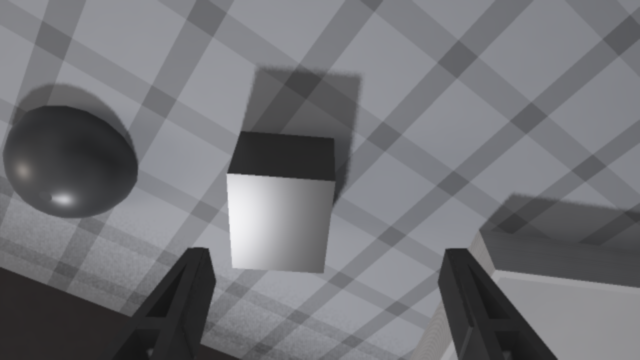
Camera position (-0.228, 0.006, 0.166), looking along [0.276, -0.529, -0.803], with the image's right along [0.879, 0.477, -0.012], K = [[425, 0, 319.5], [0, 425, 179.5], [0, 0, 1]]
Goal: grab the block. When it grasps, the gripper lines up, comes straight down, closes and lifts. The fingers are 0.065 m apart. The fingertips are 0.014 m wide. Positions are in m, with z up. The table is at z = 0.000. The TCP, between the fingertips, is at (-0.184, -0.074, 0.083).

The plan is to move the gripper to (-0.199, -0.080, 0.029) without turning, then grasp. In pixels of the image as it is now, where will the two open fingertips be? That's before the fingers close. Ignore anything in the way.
(200, 155) and (368, 154)

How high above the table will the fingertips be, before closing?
0.029 m

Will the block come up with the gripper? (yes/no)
no

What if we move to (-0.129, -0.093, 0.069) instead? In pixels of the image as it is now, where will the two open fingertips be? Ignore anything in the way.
(344, 314) and (520, 314)

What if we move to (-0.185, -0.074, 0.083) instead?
(210, 263) and (438, 264)

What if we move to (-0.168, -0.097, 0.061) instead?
(247, 269) and (424, 270)

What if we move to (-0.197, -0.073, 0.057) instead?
(194, 187) and (393, 187)

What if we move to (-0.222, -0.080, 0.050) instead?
(120, 160) and (316, 160)
